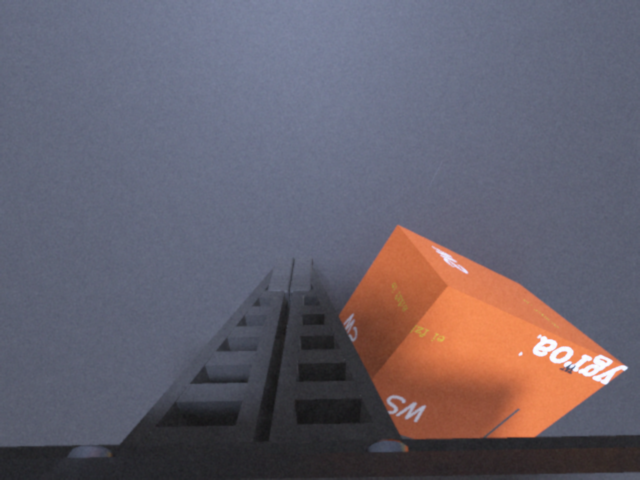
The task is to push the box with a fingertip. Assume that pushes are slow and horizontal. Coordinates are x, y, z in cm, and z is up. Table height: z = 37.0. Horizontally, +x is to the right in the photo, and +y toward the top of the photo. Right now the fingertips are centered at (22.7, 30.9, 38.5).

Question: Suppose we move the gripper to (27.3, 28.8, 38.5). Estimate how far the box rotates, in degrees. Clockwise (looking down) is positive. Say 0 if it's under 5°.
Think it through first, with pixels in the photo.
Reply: The push goes from (295, 269) to (410, 314).
In the photo, it goes mostly right.
The center of mass is at (445, 339). Projected to the push's height, it's at (437, 326).
The push's line passes through the center of mass.
Pushing right, through the center of mass, slides it with almost no turn.
Answer: 0

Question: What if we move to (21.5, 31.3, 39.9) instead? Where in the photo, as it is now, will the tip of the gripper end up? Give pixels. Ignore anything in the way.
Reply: (255, 281)

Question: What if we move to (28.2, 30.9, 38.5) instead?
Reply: (440, 268)

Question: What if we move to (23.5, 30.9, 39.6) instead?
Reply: (318, 285)

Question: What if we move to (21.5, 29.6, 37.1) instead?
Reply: (273, 279)

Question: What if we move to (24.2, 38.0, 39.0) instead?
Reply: (343, 32)

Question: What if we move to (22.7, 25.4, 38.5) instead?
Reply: (300, 372)
